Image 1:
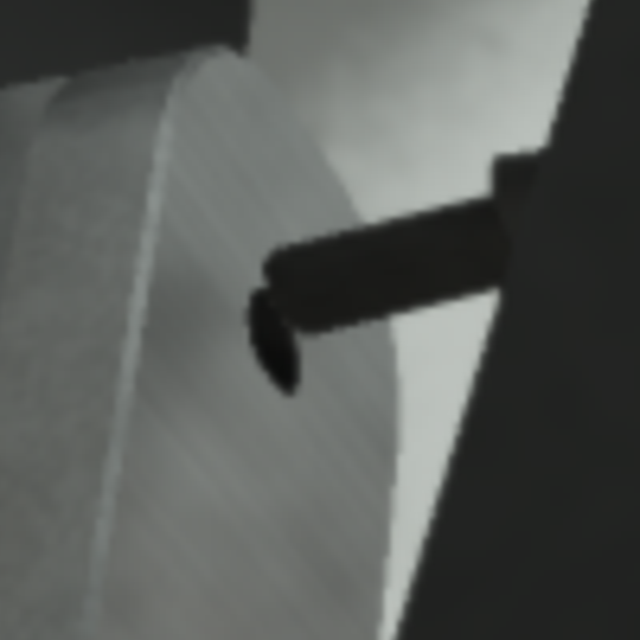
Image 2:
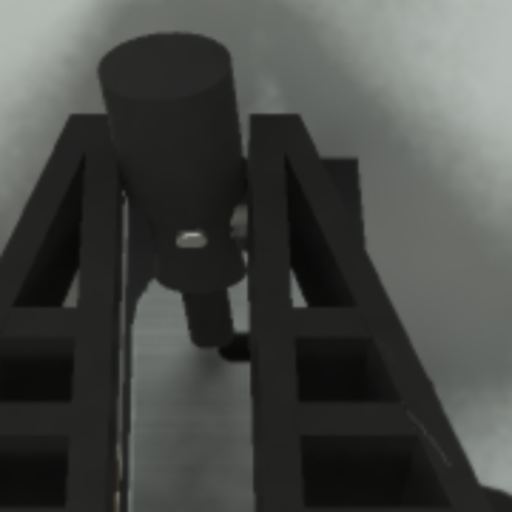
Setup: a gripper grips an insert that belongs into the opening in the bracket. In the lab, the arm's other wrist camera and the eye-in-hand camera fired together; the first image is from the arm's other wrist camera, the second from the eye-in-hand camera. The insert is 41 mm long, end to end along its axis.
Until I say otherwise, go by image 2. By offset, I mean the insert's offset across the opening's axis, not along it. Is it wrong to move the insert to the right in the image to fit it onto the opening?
No
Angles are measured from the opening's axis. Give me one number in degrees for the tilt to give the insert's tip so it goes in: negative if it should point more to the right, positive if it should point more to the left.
+6°
